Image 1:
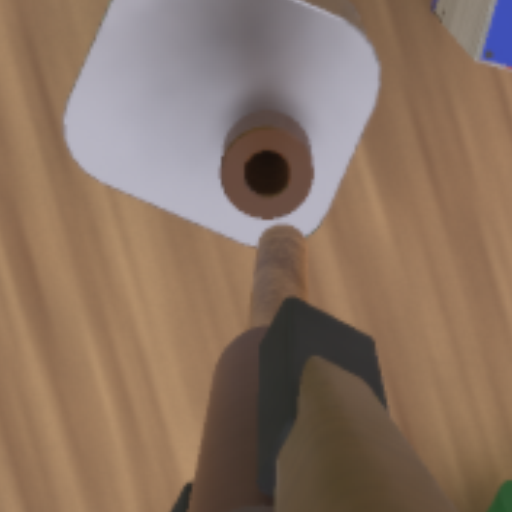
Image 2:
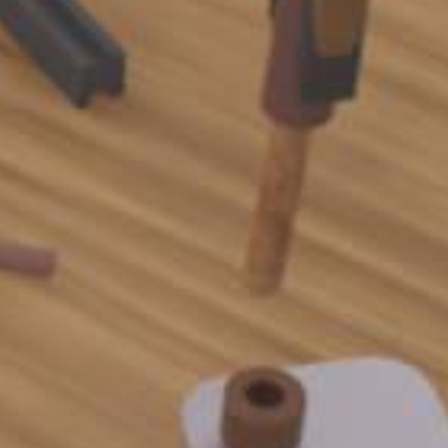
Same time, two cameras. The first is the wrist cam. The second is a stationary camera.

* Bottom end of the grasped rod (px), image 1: (282, 249)
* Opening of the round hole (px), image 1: (266, 173)
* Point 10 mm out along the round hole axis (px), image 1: (266, 199)
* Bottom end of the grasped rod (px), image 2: (261, 284)
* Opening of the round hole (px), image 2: (265, 393)
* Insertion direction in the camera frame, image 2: [0.02, 0.72, 0.69]
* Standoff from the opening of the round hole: 22.3 mm
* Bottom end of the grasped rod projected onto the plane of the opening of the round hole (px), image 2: (249, 391)
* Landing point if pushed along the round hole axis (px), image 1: (280, 185)
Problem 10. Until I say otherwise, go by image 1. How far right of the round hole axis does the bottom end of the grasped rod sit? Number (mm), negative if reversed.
1.8
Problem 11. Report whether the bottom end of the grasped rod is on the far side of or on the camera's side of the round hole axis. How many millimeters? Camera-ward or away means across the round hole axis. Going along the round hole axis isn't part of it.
Far side, 1.7 mm
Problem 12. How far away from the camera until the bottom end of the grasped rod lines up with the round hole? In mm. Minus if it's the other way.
-1.7
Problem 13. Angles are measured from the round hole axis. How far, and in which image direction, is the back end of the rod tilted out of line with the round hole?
2° to the left
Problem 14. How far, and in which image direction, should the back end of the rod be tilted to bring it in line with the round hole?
2° to the right
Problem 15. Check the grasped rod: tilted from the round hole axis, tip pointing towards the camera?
No
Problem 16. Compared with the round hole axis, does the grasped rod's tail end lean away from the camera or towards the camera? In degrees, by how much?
Towards, 3°
